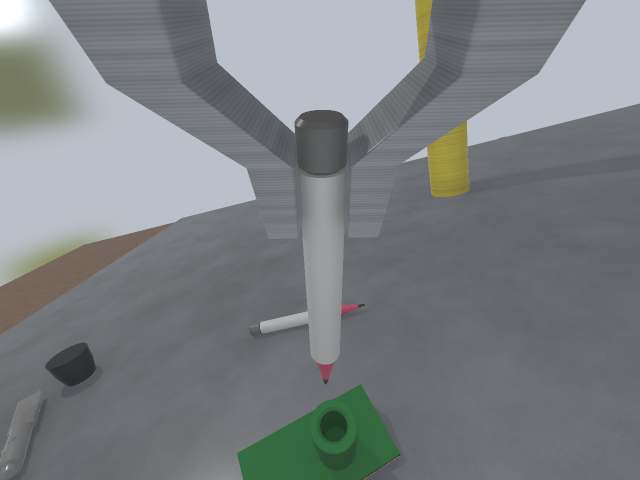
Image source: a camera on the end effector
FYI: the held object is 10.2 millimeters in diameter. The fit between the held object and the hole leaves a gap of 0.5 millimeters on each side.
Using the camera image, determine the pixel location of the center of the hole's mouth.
(333, 424)

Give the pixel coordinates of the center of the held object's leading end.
(325, 383)

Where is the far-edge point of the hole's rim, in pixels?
(331, 410)

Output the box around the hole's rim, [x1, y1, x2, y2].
[319, 409, 347, 441]

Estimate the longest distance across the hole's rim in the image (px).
31 px

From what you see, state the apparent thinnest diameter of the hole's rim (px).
27 px

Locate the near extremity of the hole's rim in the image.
(336, 440)

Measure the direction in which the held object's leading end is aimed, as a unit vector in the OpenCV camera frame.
[0.02, 0.79, 0.62]

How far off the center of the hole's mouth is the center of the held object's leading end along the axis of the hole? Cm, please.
Can't tell exactly from nearly end-on: probably 1.20 to 2.70 cm. A side view would settle it.

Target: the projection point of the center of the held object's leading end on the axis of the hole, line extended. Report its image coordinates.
(331, 412)

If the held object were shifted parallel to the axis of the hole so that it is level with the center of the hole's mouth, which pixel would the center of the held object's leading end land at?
(327, 397)

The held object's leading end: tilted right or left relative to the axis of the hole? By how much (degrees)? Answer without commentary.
Left, 3.9 degrees

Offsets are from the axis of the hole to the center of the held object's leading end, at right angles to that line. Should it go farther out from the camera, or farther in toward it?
Farther in toward the camera, 10.7 mm.

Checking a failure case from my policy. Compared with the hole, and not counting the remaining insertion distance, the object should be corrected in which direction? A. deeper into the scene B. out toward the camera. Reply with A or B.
B

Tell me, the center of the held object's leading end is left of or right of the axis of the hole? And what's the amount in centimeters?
Left, 0.06 cm

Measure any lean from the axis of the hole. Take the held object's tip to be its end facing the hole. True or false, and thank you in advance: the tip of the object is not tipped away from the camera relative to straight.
True

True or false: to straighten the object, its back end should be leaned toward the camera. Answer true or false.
true
